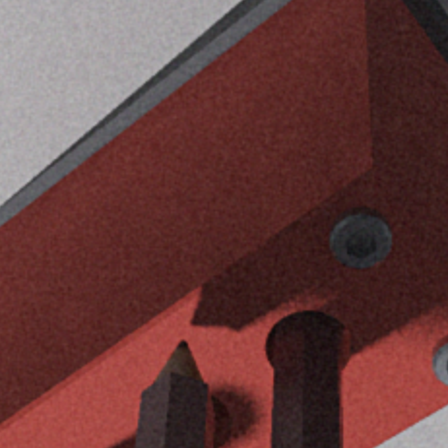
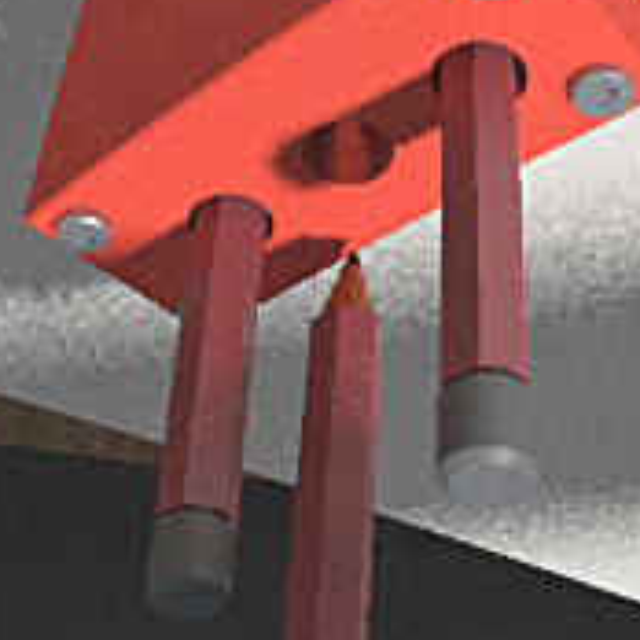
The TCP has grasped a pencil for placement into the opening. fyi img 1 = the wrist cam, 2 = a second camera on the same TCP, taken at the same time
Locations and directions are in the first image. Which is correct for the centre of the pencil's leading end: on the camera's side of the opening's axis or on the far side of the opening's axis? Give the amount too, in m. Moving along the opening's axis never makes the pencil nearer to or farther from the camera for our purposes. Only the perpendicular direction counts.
0.0136 m to the camera's side
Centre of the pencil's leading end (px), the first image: [183, 342]
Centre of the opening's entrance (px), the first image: [190, 423]
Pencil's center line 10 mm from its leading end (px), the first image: [178, 394]
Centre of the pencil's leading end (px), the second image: [353, 252]
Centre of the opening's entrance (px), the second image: [347, 153]
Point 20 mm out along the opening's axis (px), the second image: [338, 287]
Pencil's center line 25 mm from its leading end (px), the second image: [340, 425]
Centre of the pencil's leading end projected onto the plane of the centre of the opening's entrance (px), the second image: [354, 235]
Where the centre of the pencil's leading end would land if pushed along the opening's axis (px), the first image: [185, 328]

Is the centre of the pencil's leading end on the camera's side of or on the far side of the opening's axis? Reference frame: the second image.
Far side
